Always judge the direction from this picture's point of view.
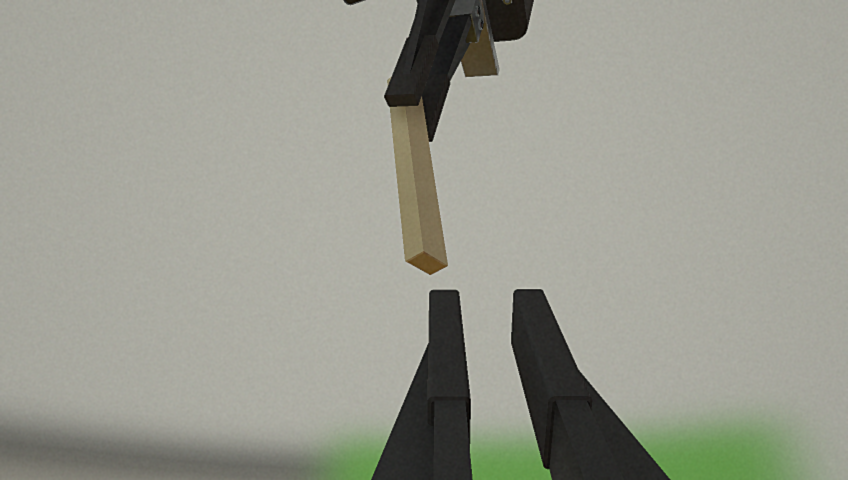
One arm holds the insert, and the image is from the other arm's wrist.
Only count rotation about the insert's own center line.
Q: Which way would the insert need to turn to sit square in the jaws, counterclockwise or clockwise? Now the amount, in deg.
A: 23 degrees clockwise
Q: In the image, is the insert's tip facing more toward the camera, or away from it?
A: Toward
